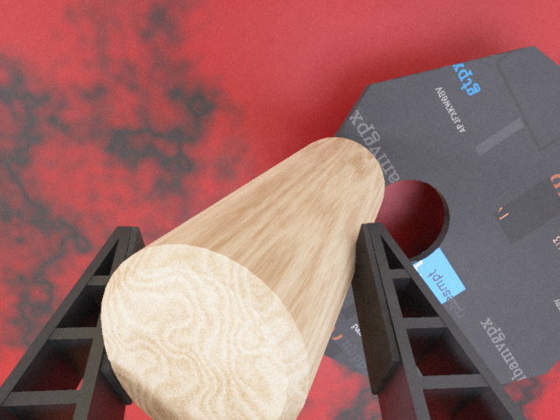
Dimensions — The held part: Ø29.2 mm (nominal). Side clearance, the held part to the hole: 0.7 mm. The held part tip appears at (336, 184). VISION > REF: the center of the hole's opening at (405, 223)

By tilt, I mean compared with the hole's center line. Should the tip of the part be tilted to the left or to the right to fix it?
The tip should be tilted to the left.

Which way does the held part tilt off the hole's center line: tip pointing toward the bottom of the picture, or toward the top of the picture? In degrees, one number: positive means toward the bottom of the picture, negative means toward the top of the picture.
-1

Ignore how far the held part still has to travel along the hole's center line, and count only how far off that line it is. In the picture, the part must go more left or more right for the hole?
More right

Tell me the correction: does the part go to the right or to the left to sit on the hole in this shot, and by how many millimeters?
To the right, 26 millimeters

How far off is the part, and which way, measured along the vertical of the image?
16 mm toward the top

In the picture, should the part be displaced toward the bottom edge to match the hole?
Yes

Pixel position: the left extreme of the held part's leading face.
(297, 180)

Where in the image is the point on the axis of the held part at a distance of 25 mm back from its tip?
(316, 208)

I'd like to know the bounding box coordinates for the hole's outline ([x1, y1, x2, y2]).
[360, 179, 449, 265]

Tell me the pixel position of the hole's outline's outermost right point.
(449, 222)

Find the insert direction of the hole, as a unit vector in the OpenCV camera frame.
[-0.07, -0.30, 0.95]

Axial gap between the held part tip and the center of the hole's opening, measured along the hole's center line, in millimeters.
8 mm

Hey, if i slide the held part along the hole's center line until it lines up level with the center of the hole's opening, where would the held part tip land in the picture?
(331, 178)

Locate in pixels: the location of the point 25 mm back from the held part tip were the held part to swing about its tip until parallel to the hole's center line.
(355, 208)
